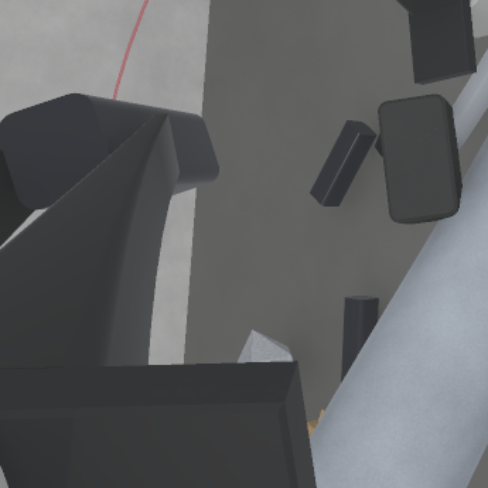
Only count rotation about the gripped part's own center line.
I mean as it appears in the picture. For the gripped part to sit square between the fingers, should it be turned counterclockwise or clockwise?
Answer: clockwise
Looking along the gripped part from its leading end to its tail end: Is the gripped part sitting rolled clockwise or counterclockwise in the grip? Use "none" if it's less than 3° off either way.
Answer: clockwise
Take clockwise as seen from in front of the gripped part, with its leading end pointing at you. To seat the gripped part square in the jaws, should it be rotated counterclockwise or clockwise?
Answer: counterclockwise
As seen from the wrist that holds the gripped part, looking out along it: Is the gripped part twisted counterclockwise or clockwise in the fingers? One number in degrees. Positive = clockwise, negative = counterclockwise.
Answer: -17
